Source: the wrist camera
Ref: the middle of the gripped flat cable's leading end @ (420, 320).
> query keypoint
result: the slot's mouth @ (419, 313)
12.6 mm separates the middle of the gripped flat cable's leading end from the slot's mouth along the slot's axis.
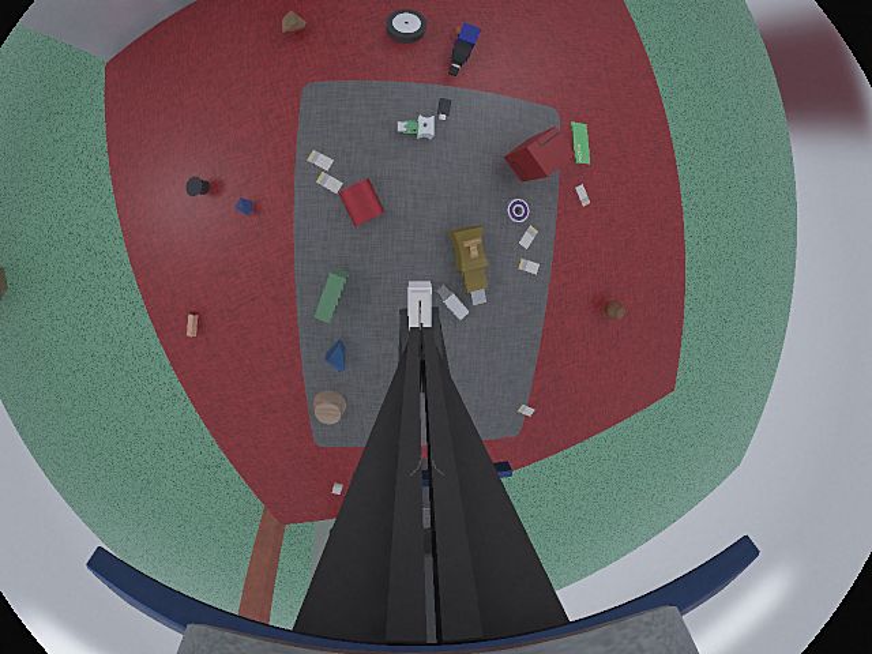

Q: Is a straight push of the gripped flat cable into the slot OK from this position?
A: Yes. It's lined up and straight, so slide it straight in.
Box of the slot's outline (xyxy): [418, 300, 421, 325]
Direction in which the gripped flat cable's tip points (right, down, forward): [-0.02, -0.32, 0.95]
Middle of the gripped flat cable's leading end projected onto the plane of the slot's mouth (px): (419, 313)
